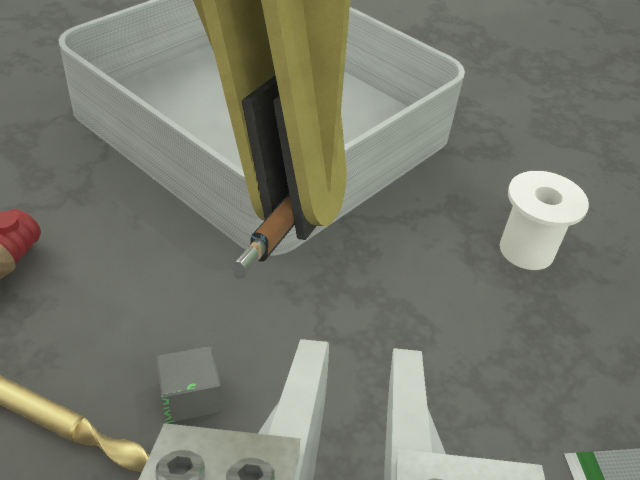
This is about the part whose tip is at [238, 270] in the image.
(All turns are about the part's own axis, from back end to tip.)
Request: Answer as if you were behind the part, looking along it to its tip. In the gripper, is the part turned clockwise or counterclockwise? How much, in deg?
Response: Counterclockwise, 17°
